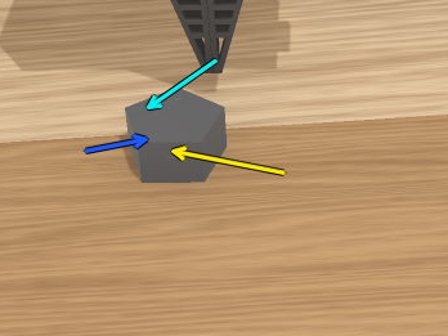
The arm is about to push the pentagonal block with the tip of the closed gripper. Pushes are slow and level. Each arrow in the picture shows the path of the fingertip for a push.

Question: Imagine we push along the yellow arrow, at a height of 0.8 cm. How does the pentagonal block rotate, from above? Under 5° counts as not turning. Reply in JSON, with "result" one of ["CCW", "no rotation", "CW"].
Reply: {"result": "CW"}

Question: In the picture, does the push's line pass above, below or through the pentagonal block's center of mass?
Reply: Below it

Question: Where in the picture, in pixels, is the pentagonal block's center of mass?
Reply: (175, 136)

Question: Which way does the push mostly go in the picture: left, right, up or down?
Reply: left
